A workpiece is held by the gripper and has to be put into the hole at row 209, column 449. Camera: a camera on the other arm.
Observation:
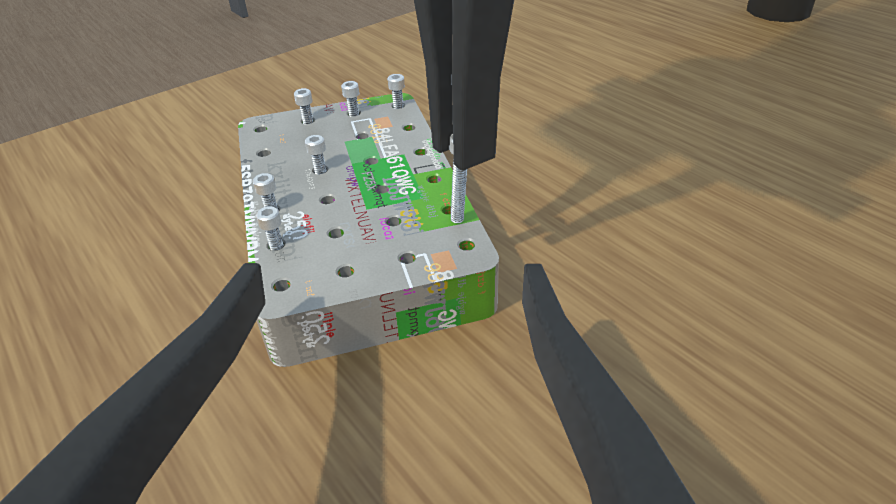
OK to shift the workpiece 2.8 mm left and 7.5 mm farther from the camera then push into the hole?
No. Swing the workpiece's upper end 4 degrees left and 5 degrees farther from the camera, pivoting on its lower end. Then make that move, and guide it straight in.
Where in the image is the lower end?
x=457, y=219
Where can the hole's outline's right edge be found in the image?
x=457, y=208
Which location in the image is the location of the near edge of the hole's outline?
x=449, y=213
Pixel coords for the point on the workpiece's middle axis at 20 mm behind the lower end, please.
x=459, y=177
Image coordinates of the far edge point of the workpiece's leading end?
x=457, y=214
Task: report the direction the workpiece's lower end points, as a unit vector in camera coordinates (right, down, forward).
[-0.03, 0.69, 0.72]
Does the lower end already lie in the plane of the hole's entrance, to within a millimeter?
yes
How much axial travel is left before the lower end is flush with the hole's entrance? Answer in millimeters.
0.9 mm
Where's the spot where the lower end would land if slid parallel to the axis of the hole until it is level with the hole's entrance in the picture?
x=457, y=221
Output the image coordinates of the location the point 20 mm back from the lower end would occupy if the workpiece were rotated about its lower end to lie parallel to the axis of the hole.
x=455, y=174
